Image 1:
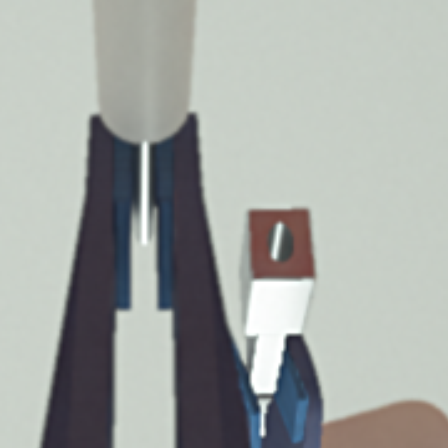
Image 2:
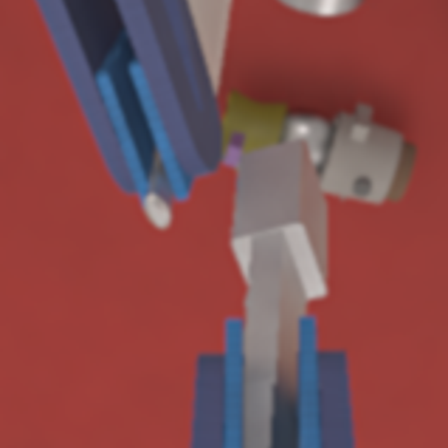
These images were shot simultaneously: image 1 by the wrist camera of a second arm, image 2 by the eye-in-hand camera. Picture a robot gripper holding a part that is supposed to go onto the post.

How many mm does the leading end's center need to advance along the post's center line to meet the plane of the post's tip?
2 mm
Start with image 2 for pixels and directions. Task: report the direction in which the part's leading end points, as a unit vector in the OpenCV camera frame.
[0.10, -0.79, 0.61]
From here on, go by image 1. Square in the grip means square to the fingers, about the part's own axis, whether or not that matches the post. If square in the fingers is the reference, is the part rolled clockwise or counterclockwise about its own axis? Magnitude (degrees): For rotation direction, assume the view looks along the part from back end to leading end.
16 degrees counterclockwise
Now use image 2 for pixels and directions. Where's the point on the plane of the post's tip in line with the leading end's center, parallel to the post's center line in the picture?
(284, 173)
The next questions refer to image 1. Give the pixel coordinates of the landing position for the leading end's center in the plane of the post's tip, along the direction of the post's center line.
(282, 236)
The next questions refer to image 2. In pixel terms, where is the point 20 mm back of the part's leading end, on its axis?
(278, 290)
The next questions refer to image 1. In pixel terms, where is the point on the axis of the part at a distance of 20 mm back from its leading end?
(268, 311)
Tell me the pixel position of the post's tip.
(143, 229)
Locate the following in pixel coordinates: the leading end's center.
(280, 242)
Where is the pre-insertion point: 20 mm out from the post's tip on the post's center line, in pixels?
(142, 300)
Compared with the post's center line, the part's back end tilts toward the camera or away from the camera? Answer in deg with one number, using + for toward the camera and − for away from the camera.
-1
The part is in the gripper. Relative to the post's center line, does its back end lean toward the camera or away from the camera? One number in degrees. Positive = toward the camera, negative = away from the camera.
-1
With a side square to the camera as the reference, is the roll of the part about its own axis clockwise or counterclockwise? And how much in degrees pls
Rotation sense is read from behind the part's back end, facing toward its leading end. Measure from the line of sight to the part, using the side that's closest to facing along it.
12 degrees clockwise
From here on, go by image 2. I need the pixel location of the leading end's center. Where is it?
(283, 181)
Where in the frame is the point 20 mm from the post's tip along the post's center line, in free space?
(137, 321)
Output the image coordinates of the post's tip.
(156, 214)
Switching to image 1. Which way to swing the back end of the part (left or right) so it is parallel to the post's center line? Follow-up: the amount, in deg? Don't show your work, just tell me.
1 degree left
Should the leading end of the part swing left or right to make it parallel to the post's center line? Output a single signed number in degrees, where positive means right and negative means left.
+1
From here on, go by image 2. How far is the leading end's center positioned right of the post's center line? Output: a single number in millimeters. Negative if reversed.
+15
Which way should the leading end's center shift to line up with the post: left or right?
Left
